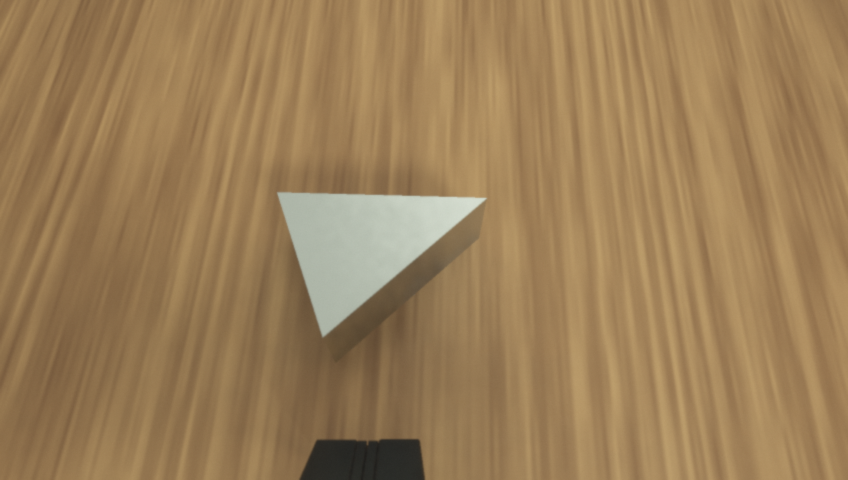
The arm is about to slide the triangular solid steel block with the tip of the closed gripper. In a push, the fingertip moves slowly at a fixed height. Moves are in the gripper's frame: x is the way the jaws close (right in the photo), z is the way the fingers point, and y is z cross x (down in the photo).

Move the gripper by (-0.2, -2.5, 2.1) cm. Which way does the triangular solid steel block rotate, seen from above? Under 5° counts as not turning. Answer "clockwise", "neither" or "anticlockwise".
clockwise
